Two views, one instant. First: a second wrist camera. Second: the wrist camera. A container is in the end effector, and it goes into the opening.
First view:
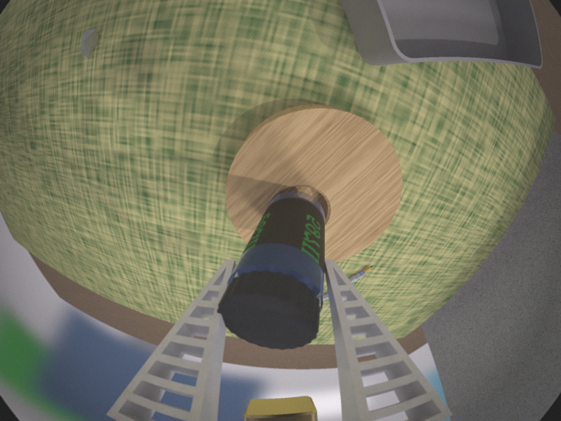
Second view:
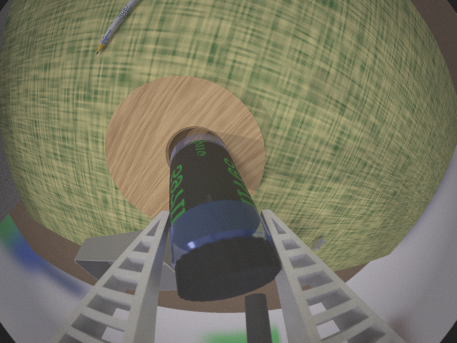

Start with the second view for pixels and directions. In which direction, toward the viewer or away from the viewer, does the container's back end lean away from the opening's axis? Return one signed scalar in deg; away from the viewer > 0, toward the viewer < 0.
4
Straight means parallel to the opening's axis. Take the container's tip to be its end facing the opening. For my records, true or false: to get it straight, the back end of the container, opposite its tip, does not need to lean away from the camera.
True
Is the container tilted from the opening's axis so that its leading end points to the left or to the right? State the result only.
Left
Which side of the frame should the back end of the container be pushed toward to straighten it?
Left
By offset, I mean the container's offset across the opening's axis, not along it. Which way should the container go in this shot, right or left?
It should go left.
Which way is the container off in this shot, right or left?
It's off to the right.
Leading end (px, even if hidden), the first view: (295, 217)
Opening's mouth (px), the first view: (299, 213)
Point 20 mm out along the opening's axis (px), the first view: (301, 230)
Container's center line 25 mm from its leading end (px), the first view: (290, 235)
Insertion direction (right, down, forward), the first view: [0.00, -0.53, 0.85]
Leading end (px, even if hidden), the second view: (199, 159)
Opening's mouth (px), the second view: (195, 156)
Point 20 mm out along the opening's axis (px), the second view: (192, 169)
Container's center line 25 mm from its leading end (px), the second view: (204, 179)
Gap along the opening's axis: 4.5 mm
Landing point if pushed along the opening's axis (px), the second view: (200, 156)
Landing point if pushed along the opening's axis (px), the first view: (295, 213)
